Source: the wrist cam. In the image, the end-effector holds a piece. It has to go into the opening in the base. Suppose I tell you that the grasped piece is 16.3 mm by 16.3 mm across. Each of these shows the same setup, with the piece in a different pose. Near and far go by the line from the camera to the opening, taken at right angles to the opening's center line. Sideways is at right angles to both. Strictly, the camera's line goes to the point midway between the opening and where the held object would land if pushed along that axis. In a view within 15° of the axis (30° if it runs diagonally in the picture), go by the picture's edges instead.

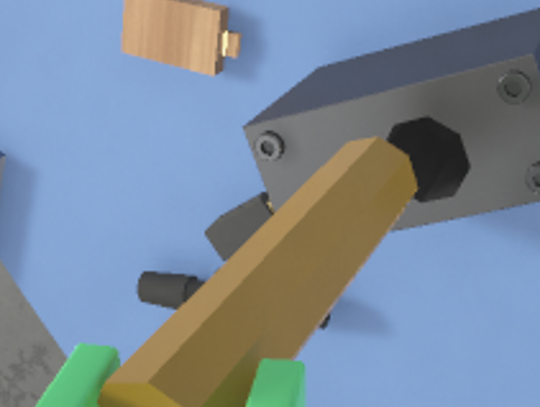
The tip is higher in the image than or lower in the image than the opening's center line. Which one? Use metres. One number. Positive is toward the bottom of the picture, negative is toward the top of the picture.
-0.0028
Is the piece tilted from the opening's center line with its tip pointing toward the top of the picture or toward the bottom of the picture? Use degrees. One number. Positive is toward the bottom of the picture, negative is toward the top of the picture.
-1
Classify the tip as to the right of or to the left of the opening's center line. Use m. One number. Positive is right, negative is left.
-0.0054
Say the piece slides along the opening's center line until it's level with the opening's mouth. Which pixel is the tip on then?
(399, 145)

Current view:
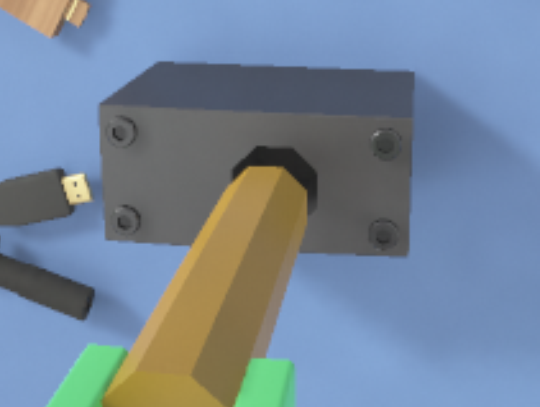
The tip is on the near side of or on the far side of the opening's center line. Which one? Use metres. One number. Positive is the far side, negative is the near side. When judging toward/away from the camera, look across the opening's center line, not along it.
0.0000
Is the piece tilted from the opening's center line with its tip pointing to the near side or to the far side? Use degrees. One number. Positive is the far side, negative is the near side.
0
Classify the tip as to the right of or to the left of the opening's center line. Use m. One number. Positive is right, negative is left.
0.0000
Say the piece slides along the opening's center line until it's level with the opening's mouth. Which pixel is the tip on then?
(274, 188)

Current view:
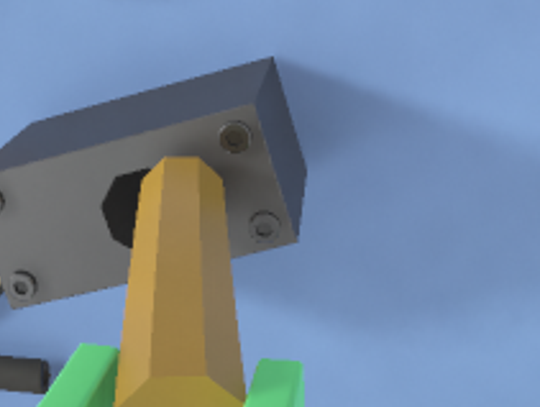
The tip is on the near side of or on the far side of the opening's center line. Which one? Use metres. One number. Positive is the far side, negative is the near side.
-0.0091
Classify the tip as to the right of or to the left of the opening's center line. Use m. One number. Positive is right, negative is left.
0.0049
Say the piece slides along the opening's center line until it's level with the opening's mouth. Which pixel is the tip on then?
(186, 188)

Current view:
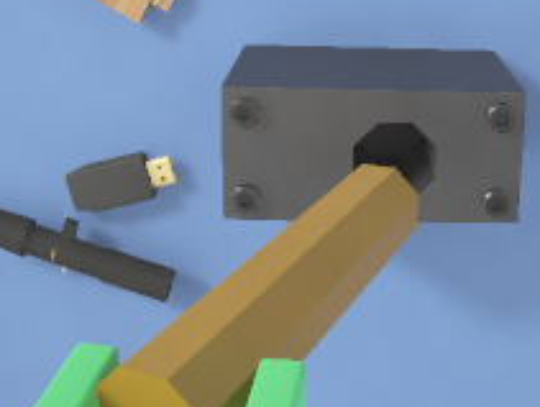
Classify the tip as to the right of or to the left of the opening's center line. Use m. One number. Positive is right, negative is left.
-0.0044
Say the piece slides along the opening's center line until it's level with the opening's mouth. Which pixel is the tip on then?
(374, 163)

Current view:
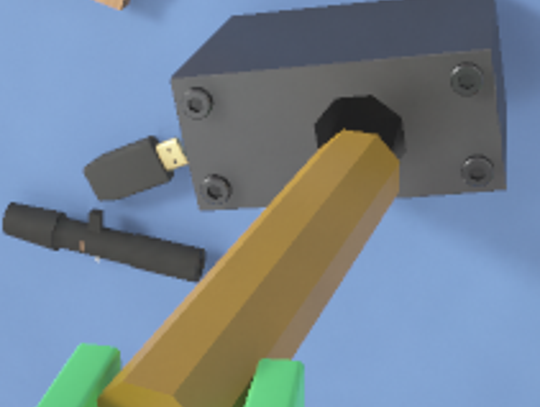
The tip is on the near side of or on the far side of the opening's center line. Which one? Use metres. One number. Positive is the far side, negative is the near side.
0.0010
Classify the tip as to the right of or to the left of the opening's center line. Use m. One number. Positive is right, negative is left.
0.0019
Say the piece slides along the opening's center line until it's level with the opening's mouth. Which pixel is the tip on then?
(367, 145)
